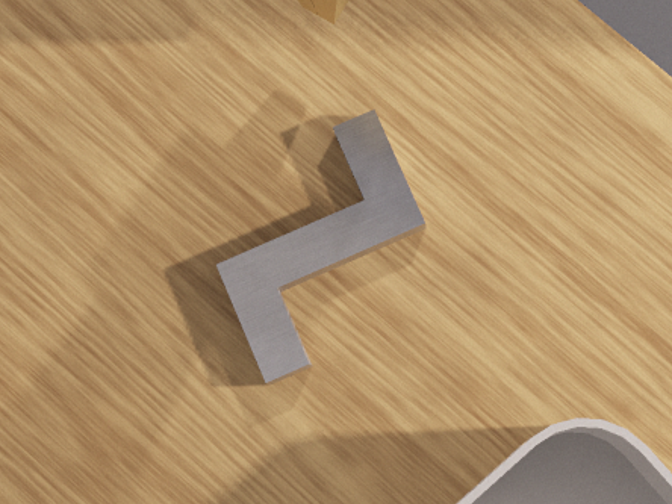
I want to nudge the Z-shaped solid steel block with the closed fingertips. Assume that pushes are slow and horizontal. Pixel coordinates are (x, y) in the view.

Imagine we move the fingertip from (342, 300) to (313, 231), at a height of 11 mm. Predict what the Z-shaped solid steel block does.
It slides along with almost no turn.
